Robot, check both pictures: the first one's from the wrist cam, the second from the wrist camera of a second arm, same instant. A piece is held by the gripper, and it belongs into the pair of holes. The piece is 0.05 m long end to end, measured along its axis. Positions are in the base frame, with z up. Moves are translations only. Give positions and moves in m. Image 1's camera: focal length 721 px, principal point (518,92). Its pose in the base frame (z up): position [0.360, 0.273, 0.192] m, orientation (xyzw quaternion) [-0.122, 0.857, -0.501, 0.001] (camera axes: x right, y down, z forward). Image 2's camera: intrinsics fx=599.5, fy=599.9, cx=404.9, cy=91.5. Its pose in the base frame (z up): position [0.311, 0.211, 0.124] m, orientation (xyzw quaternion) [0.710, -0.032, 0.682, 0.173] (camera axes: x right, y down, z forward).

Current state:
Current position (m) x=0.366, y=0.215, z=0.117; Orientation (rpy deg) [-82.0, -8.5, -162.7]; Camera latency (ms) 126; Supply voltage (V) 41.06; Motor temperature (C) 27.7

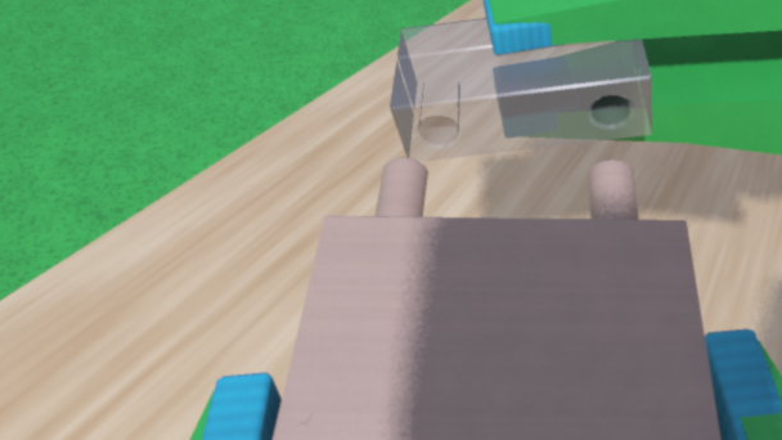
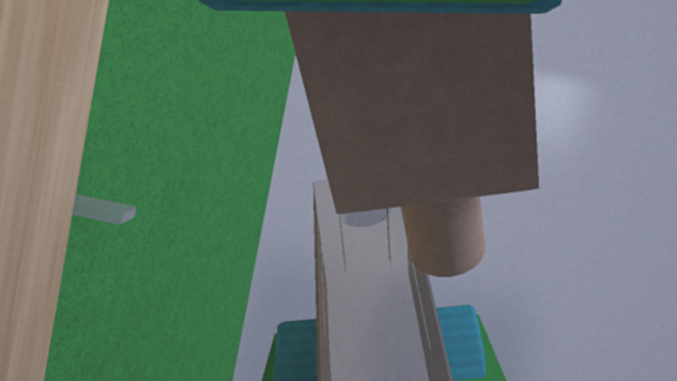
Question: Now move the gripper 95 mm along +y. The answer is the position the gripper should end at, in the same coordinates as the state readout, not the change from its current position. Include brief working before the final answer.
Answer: Now at x=0.366, y=0.215, z=0.117
Move by x=0.000, y=0.095, z=0.000
x: 0.366 + 0.000 = 0.366
y: 0.215 + 0.095 = 0.310
z: 0.117 + 0.000 = 0.117
Final answer: x=0.366, y=0.310, z=0.117
